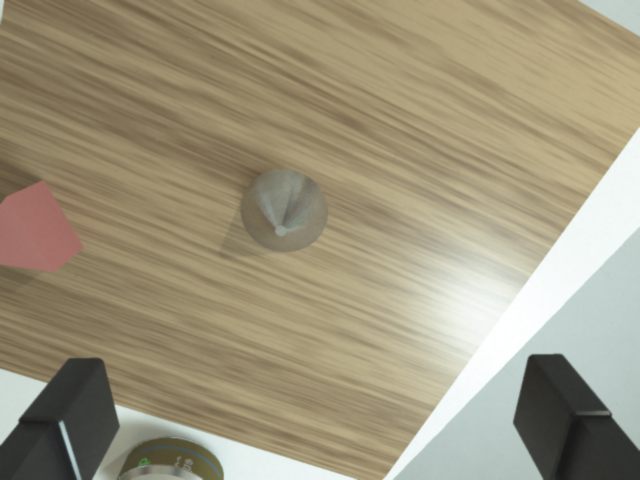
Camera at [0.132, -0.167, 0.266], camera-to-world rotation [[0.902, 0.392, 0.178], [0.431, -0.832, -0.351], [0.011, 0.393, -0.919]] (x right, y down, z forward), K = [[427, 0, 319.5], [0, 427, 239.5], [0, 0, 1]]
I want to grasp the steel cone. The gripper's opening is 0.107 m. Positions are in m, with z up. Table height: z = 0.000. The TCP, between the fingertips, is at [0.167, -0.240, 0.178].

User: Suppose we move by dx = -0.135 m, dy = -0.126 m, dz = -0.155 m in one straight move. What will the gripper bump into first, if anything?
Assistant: Nothing
